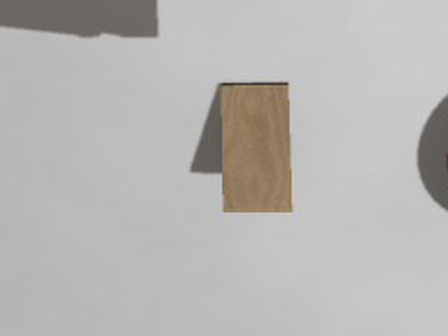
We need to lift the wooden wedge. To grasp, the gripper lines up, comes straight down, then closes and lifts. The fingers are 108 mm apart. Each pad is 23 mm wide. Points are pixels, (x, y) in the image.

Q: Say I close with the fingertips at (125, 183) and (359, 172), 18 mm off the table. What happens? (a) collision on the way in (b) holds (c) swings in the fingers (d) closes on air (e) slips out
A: b
